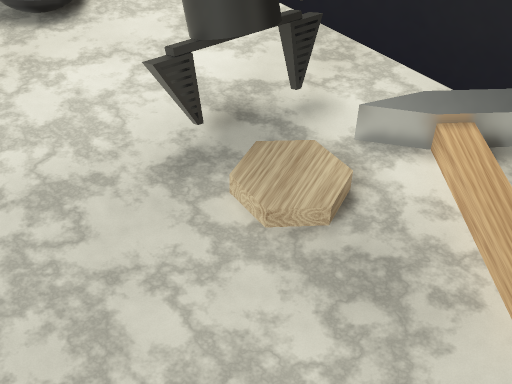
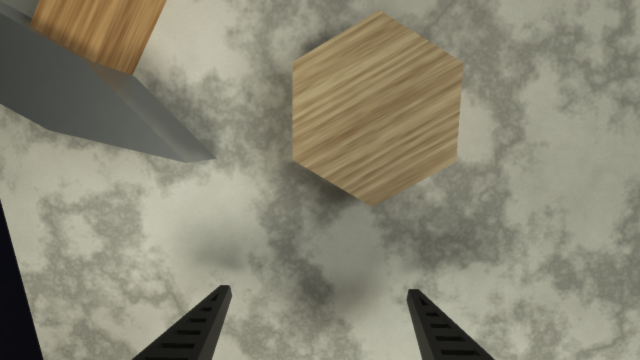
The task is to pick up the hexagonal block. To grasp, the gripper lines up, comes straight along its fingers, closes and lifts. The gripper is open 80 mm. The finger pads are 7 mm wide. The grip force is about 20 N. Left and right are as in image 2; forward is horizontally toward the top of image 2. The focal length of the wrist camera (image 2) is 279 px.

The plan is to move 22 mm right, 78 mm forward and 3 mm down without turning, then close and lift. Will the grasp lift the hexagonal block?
Yes

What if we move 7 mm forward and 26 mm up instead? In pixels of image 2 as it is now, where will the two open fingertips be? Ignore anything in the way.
[205, 310] and [428, 315]

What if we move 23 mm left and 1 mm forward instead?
[181, 288] and [357, 291]

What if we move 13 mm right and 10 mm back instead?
[260, 312] and [435, 316]
